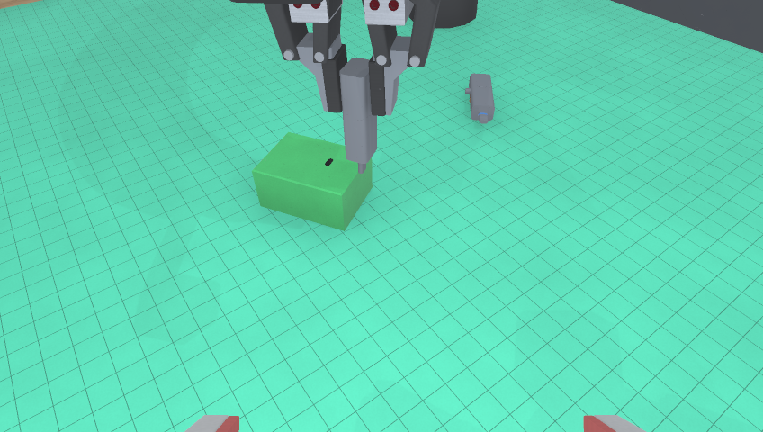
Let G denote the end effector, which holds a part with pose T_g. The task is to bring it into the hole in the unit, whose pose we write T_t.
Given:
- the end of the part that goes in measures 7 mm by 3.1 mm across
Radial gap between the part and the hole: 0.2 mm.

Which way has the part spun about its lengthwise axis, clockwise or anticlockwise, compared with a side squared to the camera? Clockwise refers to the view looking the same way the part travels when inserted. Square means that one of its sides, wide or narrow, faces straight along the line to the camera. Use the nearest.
Clockwise

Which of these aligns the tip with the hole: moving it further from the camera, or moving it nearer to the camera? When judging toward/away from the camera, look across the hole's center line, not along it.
Further

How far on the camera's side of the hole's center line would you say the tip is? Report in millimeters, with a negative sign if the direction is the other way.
21.1

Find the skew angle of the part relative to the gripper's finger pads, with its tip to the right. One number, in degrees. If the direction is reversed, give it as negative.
-2.9

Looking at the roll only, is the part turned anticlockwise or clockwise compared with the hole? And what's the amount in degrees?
Hard to tell from this view: probably between 31.0° clockwise and 3.0° anticlockwise. I'd look again from closer, or from another side.

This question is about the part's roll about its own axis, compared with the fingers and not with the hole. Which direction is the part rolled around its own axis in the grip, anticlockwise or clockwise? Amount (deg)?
Can't tell exactly from this view: probably between 41.0° clockwise and 7.0° clockwise. I'd look again from closer, or from another side.
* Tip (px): (362, 170)
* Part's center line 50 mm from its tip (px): (359, 93)
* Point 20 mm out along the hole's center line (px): (326, 135)
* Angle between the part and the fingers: 4.1°
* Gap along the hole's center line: 8.9 mm
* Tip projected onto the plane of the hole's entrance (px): (362, 182)
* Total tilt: 1.2°
